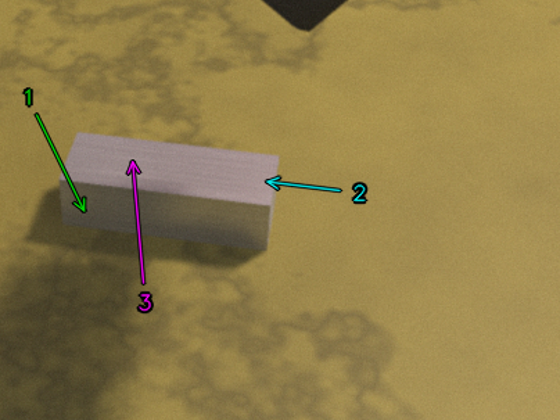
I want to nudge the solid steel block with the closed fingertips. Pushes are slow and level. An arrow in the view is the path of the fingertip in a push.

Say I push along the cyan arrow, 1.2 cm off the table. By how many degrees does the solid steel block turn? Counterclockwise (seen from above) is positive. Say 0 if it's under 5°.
0
